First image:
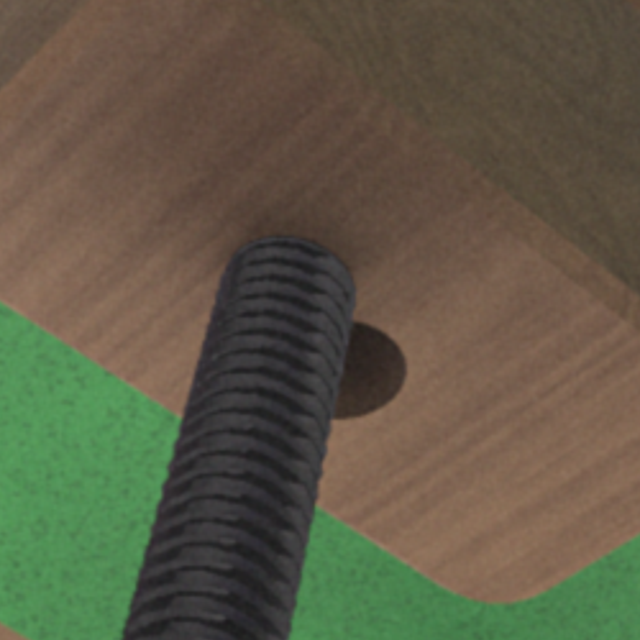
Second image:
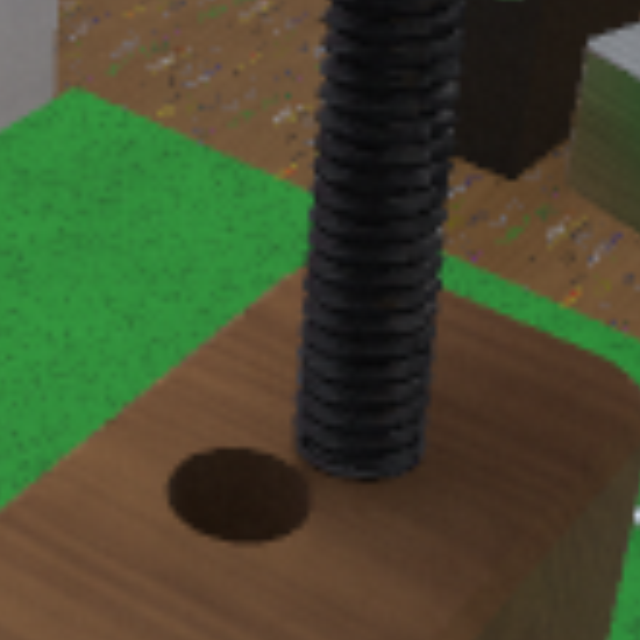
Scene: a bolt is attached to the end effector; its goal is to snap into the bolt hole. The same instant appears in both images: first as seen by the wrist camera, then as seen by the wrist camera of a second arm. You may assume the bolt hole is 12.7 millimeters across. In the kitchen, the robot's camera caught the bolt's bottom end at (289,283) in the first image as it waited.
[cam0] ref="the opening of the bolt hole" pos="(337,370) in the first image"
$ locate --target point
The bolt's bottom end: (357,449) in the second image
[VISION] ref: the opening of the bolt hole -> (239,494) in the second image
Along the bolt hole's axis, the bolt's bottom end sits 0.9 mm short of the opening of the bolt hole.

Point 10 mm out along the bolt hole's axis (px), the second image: (248,402)
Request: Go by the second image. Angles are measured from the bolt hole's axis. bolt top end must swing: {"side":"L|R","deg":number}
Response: {"side":"R","deg":2}
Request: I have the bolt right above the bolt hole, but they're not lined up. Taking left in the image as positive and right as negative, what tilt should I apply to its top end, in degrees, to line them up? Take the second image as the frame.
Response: -2°
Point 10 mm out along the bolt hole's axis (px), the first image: (338,450)
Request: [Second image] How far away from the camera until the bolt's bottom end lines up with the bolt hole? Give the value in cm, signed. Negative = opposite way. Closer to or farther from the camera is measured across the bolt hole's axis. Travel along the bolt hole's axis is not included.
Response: -0.7
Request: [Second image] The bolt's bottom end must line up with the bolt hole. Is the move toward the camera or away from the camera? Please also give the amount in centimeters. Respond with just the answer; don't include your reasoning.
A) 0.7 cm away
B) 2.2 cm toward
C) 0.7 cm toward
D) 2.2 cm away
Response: C
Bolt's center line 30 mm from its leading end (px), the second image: (384,137)
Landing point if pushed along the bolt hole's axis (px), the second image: (356,457)
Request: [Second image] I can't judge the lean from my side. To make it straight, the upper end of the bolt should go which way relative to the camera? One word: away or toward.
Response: toward
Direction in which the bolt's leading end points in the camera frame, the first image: [0.20, -0.63, 0.75]
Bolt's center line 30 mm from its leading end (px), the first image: (227,545)
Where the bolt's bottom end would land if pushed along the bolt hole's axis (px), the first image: (289,276)
